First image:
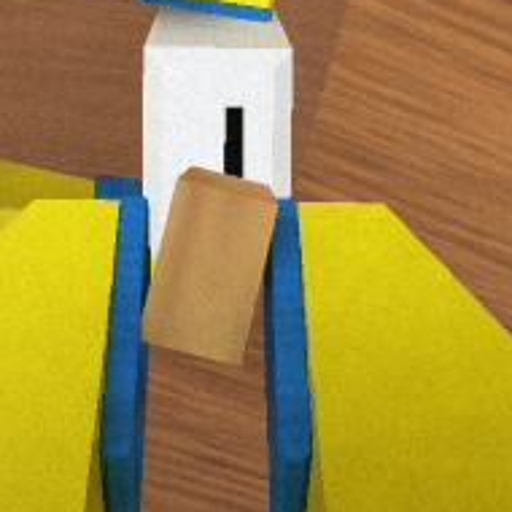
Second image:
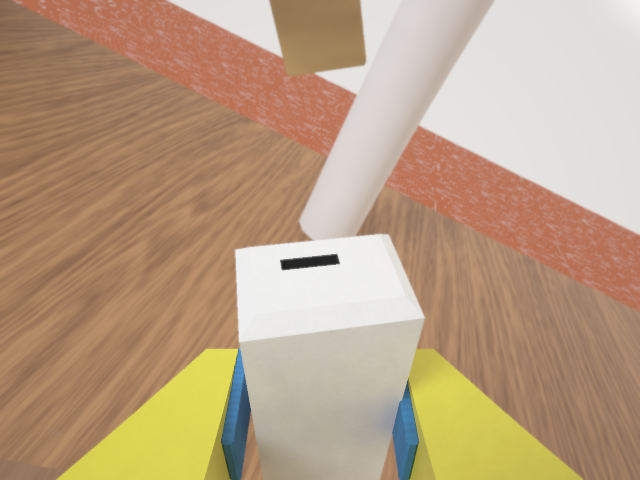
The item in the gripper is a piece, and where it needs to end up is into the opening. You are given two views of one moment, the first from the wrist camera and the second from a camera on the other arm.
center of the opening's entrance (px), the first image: (234, 143)
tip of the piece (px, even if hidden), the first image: (216, 227)
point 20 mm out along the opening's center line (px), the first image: (238, 197)
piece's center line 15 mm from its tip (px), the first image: (212, 247)
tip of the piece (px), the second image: (326, 67)
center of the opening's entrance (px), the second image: (310, 261)
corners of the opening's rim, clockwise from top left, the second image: (280, 260), (336, 254), (339, 263), (282, 269)
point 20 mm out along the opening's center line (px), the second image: (310, 111)
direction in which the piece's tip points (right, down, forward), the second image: [0.17, 0.70, 0.70]
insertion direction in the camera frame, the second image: [-0.02, 0.75, 0.66]
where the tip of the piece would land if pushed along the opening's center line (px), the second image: (321, 271)
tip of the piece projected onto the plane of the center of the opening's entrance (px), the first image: (215, 154)
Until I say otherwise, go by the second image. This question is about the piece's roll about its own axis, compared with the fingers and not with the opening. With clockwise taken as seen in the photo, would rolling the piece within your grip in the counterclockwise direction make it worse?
No
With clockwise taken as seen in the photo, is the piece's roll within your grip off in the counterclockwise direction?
No
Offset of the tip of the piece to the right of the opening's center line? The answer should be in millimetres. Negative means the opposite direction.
1.4
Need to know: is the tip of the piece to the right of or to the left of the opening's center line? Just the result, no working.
right
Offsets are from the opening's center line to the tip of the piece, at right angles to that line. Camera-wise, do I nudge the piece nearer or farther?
farther
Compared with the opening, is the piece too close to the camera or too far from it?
Too close
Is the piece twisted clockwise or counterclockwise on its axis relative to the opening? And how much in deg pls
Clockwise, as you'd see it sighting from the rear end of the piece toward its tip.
13° clockwise
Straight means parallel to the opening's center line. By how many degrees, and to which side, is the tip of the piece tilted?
11° to the right
